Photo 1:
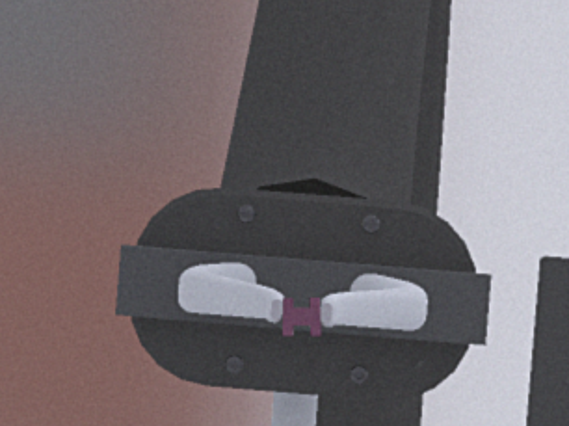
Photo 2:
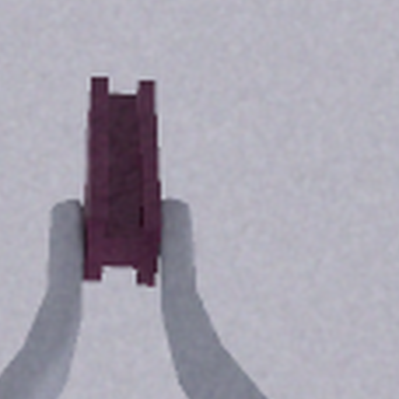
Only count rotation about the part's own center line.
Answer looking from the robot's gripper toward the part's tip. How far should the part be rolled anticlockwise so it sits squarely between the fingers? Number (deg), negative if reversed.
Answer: 6
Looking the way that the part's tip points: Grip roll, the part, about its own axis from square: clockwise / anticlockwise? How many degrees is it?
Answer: 6° clockwise
